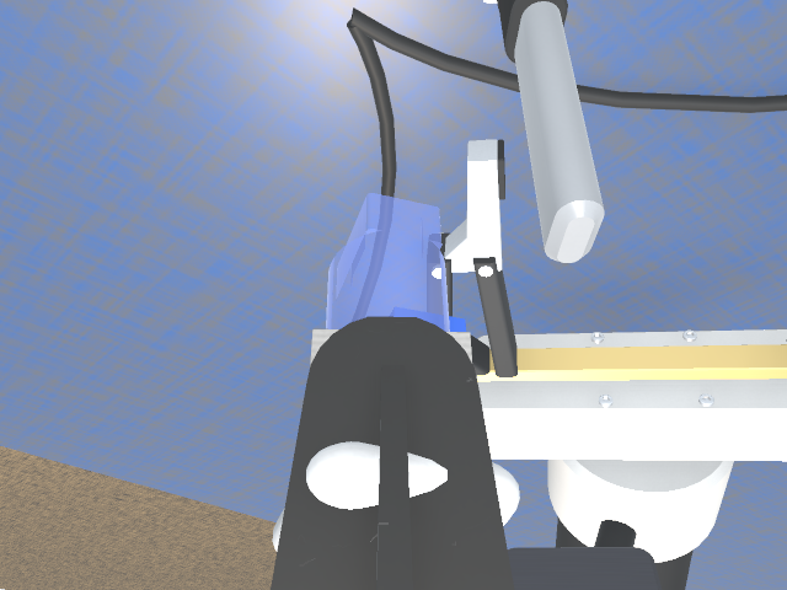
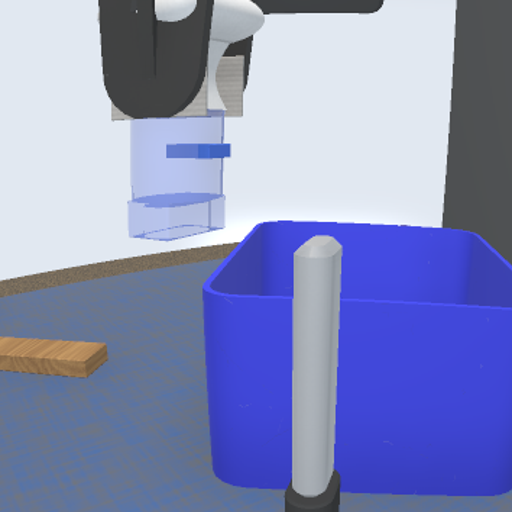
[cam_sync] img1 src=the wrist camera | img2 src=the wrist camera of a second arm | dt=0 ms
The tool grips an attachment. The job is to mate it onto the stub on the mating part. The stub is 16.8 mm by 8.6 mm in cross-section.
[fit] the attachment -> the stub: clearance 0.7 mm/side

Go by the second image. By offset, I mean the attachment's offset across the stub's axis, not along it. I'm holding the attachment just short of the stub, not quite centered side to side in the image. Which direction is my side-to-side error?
Leftward.
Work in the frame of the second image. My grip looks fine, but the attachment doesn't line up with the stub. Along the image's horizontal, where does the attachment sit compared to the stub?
To the left of it.
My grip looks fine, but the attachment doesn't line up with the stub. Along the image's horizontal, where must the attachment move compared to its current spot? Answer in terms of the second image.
To the right of it.
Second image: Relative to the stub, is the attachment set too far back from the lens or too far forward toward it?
Too far back from the lens, 11.1 mm.
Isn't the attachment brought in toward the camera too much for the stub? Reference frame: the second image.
No
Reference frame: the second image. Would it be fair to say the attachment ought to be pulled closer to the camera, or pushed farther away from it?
pulled
